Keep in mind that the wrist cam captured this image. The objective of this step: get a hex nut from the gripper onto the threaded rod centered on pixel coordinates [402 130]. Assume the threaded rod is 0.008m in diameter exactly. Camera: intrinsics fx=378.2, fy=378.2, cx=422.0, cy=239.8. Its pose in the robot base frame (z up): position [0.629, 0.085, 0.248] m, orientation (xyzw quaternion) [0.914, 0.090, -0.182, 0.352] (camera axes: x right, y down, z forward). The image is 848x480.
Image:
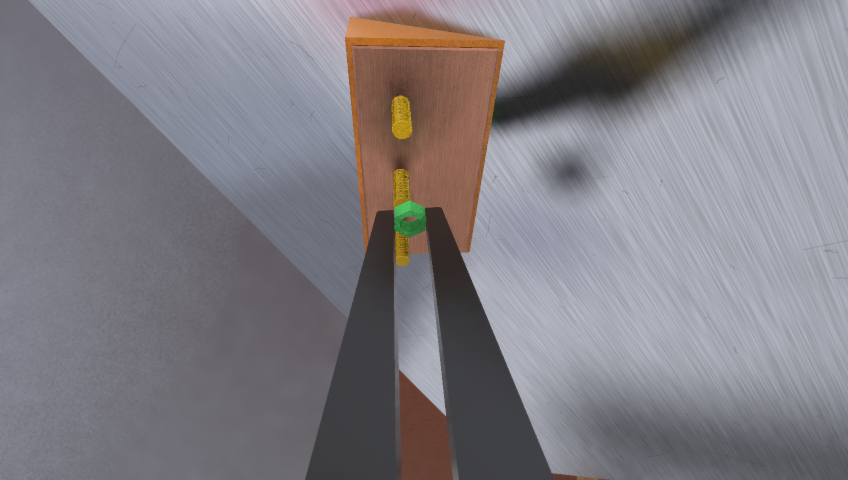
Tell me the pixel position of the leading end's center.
x=409, y=214
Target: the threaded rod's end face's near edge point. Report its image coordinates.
x=401, y=121
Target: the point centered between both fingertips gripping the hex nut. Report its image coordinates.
x=409, y=216
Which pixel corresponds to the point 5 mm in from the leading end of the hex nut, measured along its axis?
x=410, y=221
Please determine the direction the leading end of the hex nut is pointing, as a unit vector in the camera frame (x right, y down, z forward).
[-0.07, -0.68, 0.73]
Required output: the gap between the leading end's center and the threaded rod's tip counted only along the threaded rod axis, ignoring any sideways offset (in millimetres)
10.2 mm
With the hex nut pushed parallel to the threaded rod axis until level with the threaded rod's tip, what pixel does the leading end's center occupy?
x=408, y=199
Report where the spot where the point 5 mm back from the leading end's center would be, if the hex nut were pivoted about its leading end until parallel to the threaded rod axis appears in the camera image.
x=410, y=221
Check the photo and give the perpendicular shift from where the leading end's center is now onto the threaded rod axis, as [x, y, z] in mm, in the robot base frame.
[-2.5, 33.2, 1.3]
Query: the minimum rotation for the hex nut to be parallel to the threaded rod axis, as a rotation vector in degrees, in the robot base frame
[0, 0, 0]
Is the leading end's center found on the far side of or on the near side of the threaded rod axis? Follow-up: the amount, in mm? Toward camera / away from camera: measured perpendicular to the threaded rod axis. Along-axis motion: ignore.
Far side, 33.3 mm
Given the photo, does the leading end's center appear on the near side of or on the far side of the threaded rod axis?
Far side
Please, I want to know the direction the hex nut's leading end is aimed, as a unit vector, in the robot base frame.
[-0.46, 0.00, -0.89]
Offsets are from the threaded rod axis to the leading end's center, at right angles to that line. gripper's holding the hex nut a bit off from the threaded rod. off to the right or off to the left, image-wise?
to the right
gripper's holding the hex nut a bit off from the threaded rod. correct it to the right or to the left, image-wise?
to the left
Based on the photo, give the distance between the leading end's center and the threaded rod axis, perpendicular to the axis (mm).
33.3 mm
